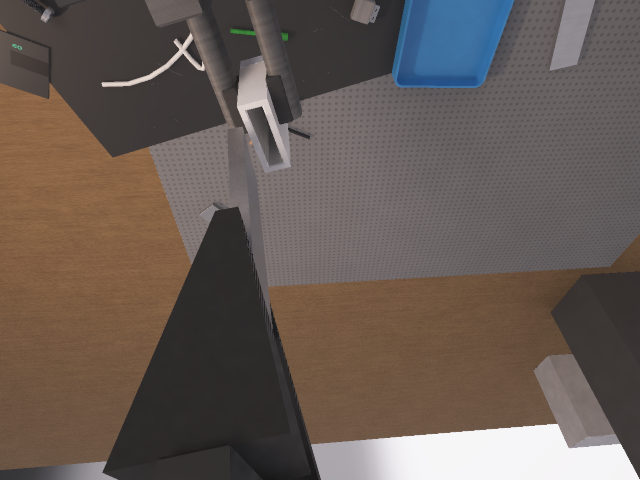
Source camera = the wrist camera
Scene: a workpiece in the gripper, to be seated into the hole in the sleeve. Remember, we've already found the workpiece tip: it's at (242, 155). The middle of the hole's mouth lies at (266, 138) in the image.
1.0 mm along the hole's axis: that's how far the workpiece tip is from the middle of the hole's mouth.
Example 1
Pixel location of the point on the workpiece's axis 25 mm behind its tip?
(245, 189)

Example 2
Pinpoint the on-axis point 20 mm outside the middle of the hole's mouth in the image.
(266, 165)

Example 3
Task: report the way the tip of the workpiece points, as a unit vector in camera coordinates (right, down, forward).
[-0.17, -0.73, 0.66]

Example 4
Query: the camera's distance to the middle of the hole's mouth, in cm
19.4 cm

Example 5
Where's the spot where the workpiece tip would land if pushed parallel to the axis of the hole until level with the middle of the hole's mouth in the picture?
(243, 154)

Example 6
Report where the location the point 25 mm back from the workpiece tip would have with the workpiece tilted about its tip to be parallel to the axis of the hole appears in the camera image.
(241, 190)

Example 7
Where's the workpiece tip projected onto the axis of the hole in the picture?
(266, 139)

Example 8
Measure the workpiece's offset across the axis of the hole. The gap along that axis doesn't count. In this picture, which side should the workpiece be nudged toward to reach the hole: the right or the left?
It should be nudged toward the right.

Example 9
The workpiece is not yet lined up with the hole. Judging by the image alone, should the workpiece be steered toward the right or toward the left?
Toward the right

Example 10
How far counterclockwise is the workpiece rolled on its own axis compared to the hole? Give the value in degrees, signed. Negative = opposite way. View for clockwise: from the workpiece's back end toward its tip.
-7.8

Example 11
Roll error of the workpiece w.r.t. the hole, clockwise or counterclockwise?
Clockwise

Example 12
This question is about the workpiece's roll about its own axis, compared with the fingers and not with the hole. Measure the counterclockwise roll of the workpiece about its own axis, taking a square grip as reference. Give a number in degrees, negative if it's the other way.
0.0

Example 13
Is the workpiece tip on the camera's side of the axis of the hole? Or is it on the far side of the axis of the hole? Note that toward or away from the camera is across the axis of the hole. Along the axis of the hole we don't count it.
Far side

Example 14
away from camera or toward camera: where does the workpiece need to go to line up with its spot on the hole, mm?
toward camera, 9.7 mm

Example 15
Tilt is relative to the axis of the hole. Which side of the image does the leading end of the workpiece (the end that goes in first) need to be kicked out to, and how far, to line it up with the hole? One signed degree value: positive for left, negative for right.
-4.2°

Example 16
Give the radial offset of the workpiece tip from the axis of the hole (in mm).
14.3
